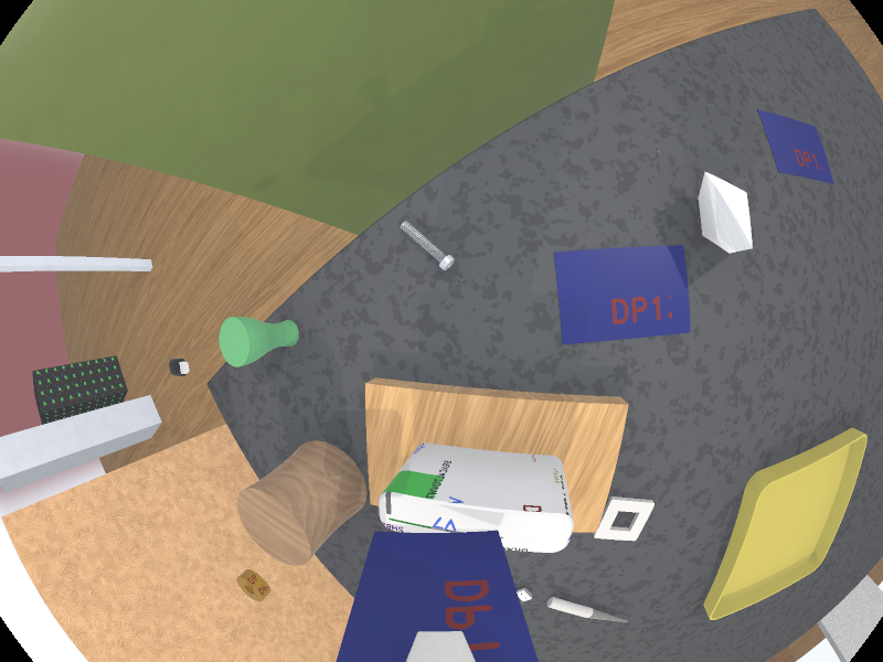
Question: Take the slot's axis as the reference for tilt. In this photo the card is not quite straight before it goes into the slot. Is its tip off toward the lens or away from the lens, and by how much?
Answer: Away from the lens, 9°

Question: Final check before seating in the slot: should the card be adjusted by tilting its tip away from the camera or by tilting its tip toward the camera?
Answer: It should be adjusted by tilting its tip 9° toward the camera.

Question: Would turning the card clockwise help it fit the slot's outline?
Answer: Yes.

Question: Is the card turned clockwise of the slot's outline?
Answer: No.

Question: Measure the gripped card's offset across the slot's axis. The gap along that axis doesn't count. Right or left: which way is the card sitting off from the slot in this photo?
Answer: left

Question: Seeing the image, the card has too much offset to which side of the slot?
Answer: The left

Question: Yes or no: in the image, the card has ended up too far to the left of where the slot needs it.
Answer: Yes

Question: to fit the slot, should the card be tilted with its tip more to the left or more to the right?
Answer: right

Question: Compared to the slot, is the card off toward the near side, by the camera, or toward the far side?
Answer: Toward the near side, 3.8 mm.
